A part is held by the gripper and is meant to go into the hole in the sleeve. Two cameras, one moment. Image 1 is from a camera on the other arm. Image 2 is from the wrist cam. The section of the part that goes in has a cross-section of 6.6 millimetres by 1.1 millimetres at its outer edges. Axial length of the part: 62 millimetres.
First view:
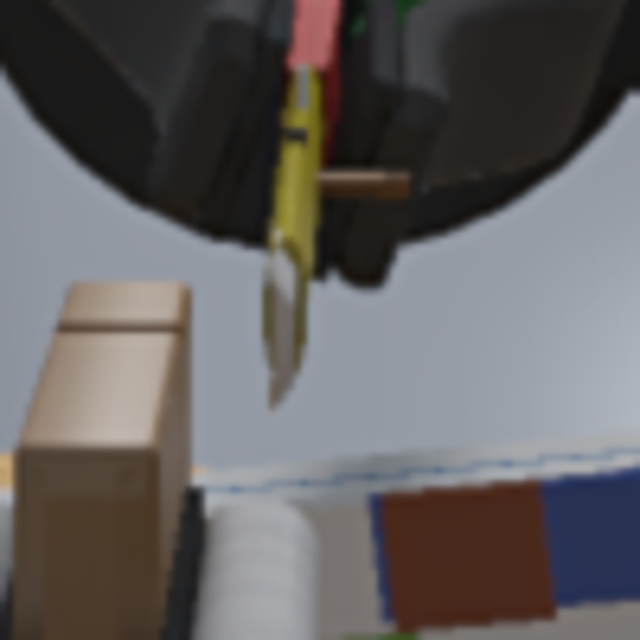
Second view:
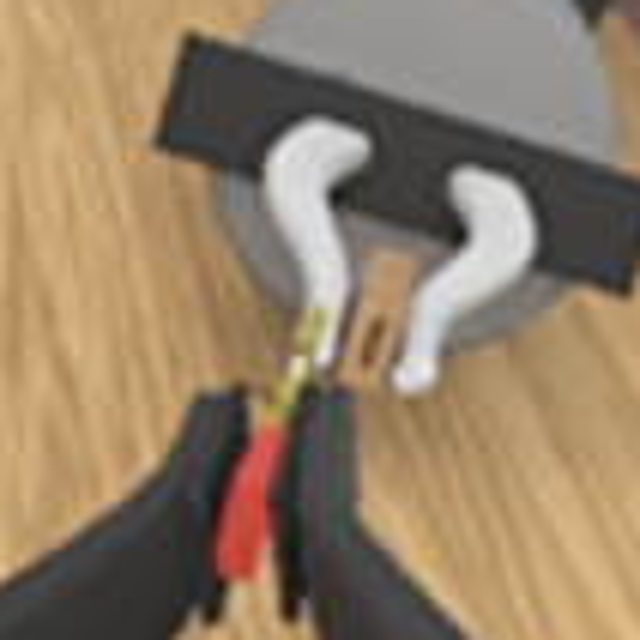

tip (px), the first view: [281, 345]
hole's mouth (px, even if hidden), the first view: [129, 402]
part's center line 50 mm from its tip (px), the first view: [306, 98]
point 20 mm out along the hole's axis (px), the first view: [158, 281]
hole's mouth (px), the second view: [371, 344]
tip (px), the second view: [318, 314]
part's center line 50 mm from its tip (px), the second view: [262, 477]
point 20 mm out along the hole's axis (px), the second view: [358, 404]
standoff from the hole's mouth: 2 mm
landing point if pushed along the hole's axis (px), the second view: [319, 310]
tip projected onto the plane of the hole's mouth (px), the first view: [281, 355]
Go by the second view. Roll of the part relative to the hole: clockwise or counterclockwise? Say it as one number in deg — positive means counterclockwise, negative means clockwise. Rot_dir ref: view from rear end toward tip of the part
0.6
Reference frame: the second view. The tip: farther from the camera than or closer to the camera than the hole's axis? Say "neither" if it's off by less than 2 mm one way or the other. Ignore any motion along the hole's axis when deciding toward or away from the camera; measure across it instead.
closer
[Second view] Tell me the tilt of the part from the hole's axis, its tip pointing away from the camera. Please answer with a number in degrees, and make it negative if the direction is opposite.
0.5
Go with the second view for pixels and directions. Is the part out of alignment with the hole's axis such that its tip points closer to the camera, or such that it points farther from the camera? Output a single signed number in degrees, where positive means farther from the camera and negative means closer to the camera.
0.5
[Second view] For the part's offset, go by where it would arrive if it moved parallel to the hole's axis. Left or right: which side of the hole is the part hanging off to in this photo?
left
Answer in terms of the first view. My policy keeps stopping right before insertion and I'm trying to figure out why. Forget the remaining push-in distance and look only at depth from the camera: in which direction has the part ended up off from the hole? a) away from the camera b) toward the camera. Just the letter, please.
b
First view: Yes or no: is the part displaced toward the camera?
Yes
